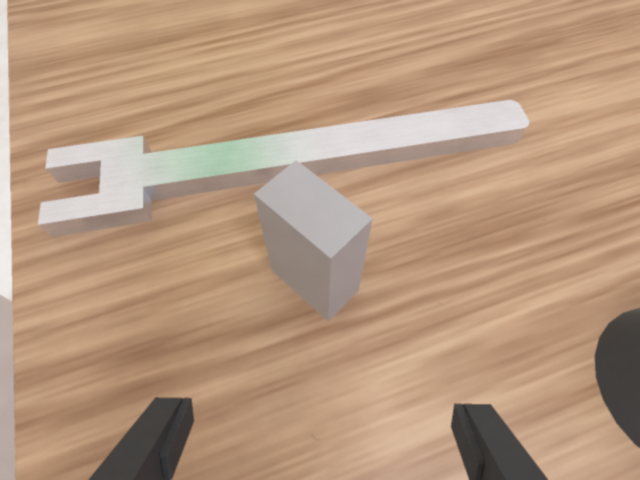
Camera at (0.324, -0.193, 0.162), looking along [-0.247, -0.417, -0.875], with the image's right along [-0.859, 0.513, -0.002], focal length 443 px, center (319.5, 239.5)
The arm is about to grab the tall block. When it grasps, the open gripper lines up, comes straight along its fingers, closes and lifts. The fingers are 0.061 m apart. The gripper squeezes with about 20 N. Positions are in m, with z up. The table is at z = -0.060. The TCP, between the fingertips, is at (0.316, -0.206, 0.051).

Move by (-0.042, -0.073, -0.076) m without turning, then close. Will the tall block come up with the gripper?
Yes.

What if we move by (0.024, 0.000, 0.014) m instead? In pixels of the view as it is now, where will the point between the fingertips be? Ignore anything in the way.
(218, 466)

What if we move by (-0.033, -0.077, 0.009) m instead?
(286, 121)

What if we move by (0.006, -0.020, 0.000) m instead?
(261, 353)
